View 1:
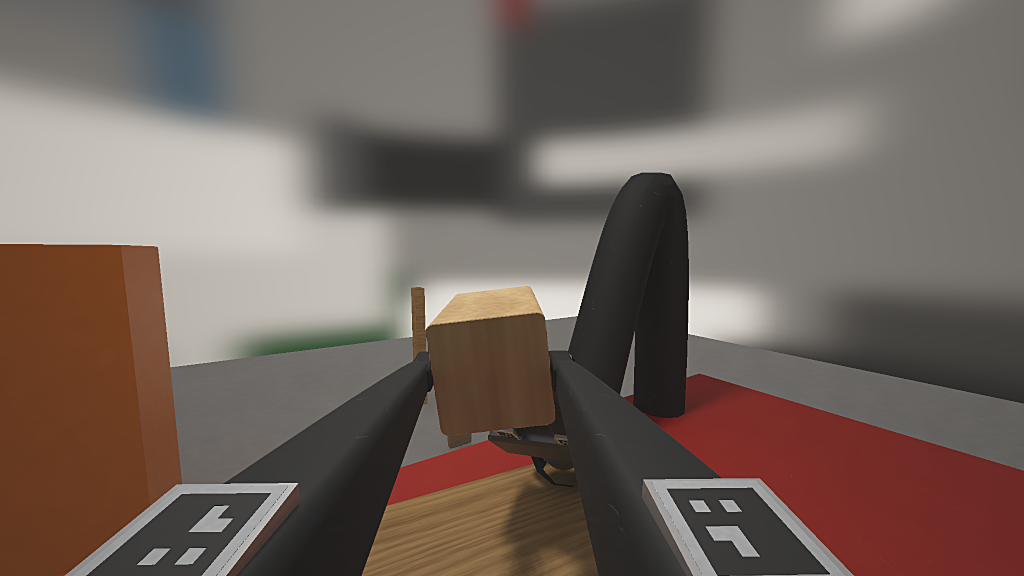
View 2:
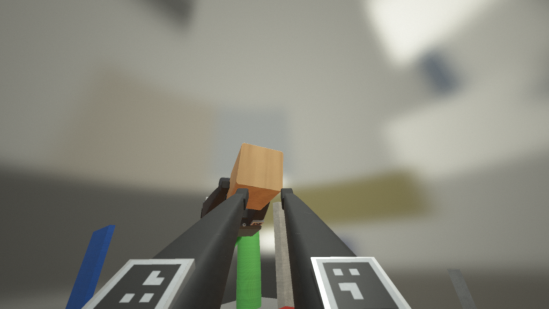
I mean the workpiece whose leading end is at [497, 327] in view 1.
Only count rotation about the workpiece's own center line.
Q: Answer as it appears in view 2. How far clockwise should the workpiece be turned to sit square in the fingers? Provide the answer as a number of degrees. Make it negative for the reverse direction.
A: -6.6

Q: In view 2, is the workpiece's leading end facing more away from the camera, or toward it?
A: Toward

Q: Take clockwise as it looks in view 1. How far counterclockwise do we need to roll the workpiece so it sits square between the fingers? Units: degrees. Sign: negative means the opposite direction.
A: -6.6

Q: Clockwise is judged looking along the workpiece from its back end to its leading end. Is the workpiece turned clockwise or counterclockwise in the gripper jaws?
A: Counterclockwise
